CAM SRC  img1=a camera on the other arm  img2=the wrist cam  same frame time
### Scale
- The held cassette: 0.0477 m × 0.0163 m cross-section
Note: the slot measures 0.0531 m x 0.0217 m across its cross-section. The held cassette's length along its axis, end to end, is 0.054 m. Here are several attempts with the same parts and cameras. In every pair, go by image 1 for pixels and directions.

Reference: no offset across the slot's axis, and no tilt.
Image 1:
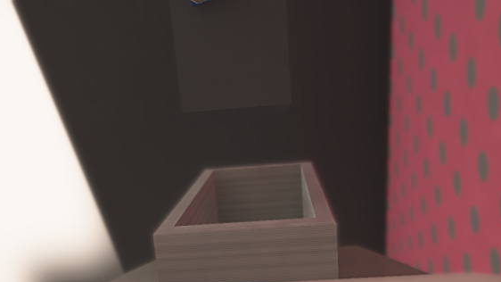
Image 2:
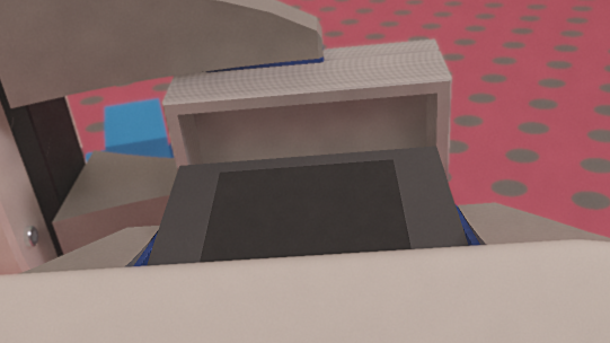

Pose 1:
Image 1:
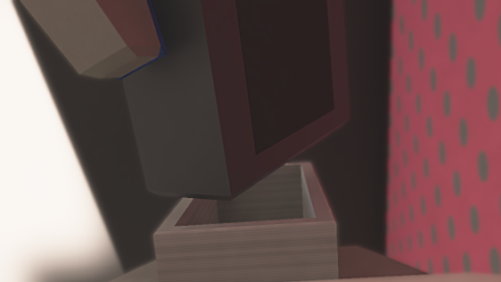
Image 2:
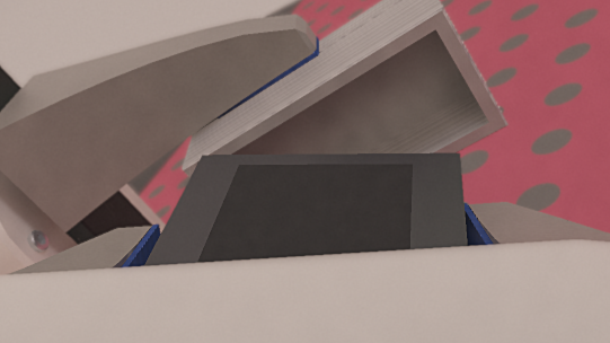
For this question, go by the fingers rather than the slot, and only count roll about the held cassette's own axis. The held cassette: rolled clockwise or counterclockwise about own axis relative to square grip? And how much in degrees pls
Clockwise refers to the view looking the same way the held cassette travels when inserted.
0 degrees
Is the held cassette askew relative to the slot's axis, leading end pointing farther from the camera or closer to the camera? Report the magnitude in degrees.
7 degrees farther
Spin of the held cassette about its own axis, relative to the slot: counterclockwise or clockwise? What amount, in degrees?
29 degrees clockwise
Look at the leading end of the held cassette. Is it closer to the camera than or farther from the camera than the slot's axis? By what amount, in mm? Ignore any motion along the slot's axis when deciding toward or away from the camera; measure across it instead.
4 mm closer
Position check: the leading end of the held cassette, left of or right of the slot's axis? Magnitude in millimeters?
3 mm right
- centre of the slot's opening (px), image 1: [251, 187]
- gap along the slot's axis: 7 mm

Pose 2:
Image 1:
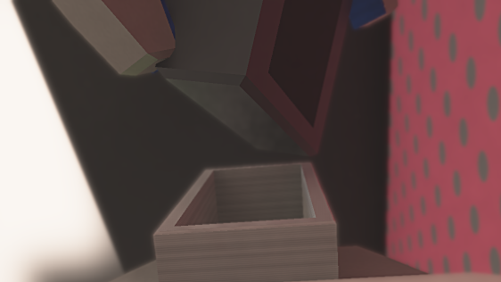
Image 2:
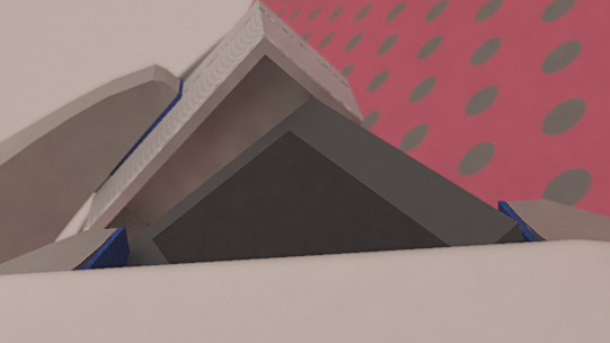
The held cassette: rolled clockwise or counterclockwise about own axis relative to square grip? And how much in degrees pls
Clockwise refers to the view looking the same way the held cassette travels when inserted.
21 degrees counterclockwise
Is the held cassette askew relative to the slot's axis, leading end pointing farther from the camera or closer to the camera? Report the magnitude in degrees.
18 degrees closer
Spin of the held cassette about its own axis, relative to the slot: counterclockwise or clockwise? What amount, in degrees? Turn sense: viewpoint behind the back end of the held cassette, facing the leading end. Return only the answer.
20 degrees clockwise
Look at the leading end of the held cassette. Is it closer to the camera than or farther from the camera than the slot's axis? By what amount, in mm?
3 mm farther
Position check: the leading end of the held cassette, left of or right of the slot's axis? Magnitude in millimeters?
1 mm right
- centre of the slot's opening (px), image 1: [251, 187]
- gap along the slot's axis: 12 mm
